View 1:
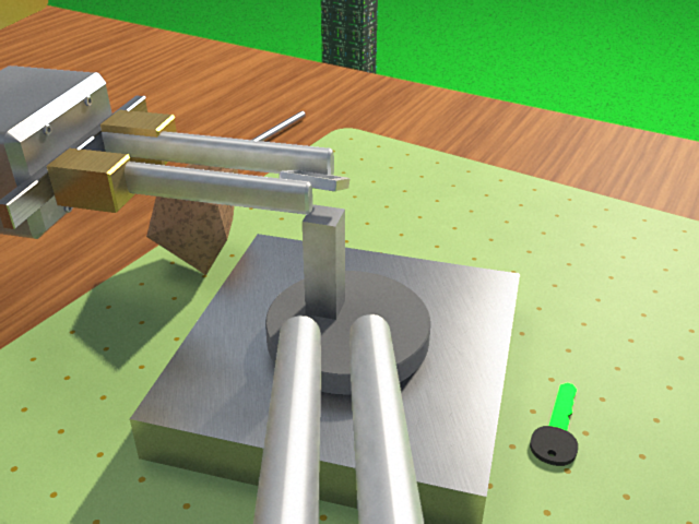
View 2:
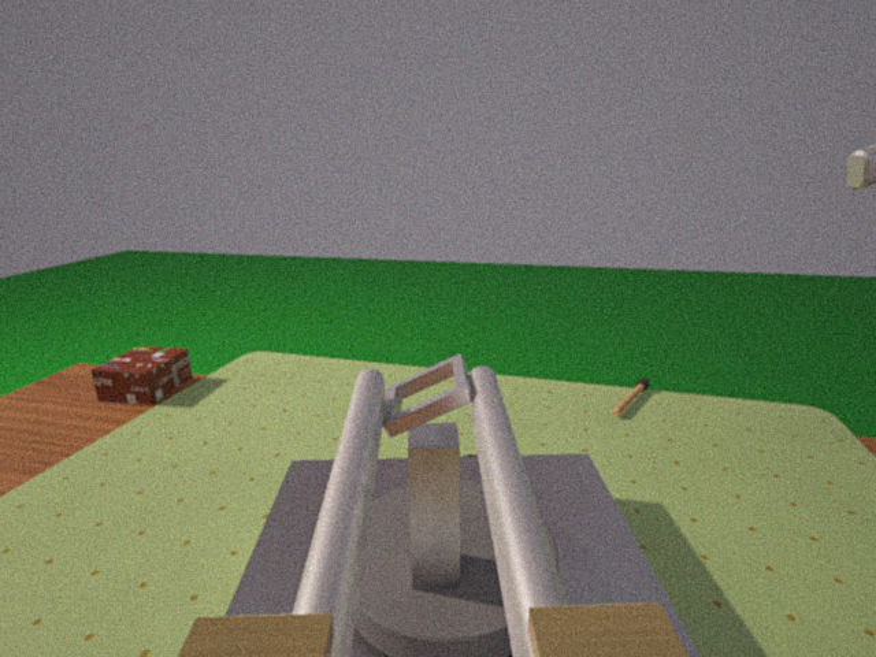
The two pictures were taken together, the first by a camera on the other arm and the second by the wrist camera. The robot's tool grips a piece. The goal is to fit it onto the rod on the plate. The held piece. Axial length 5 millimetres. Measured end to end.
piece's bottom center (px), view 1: (314, 185)
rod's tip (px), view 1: (323, 215)
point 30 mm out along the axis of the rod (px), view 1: (322, 155)
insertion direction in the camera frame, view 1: [0.00, 0.82, 0.57]
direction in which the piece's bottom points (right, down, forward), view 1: [-0.14, 0.97, 0.18]
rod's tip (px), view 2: (433, 435)
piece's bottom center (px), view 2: (430, 400)
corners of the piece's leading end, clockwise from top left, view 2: (394, 399), (467, 366), (474, 401), (388, 439)
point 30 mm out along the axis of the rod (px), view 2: (432, 345)
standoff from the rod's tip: 14 mm
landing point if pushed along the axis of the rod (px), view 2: (431, 442)
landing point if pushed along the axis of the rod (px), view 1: (315, 213)

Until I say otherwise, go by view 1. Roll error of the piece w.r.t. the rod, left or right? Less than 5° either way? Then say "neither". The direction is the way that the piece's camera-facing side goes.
neither

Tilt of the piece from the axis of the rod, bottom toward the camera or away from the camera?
toward

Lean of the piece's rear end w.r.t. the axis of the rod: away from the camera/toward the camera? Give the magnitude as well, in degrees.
away, 24°

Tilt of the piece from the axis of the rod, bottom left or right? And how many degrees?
left, 9°

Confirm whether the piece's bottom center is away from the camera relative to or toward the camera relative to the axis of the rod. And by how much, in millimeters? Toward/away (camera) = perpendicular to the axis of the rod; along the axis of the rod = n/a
away, 2 mm

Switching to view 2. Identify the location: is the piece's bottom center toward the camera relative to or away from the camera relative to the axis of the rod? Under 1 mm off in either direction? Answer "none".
toward

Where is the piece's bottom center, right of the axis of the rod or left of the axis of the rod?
left
